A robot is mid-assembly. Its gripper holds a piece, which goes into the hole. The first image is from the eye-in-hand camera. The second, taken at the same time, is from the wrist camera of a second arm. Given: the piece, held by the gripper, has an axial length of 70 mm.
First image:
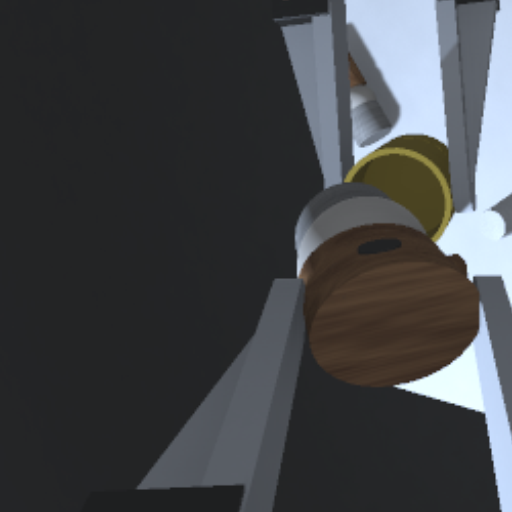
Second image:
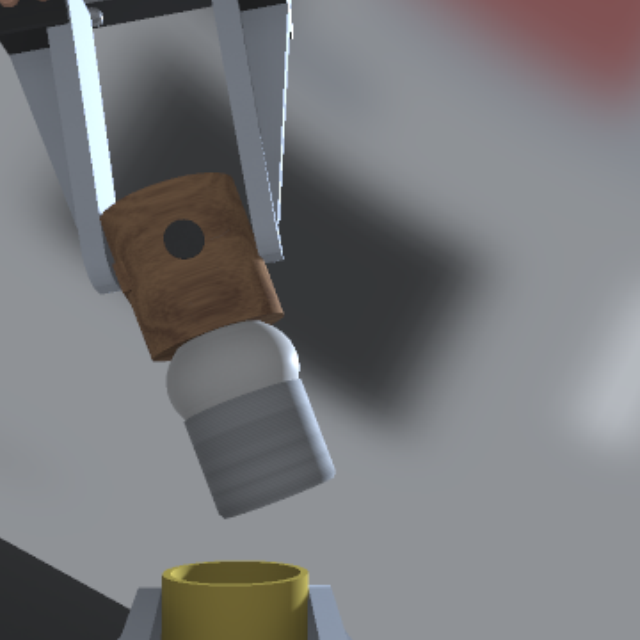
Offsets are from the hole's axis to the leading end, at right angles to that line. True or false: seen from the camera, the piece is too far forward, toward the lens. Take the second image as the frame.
False
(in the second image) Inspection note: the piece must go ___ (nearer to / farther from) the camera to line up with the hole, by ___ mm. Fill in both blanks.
Nearer to, 4 mm
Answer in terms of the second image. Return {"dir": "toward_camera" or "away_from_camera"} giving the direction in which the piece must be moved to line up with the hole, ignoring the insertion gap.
{"dir": "toward_camera"}
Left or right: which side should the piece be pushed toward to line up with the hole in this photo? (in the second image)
left
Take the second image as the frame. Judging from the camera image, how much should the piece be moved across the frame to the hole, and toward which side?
9 mm toward the left
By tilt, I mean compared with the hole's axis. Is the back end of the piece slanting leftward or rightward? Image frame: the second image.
It slants leftward.
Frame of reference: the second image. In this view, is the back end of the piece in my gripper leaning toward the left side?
Yes
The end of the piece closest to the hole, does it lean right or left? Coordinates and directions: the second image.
It leans right.
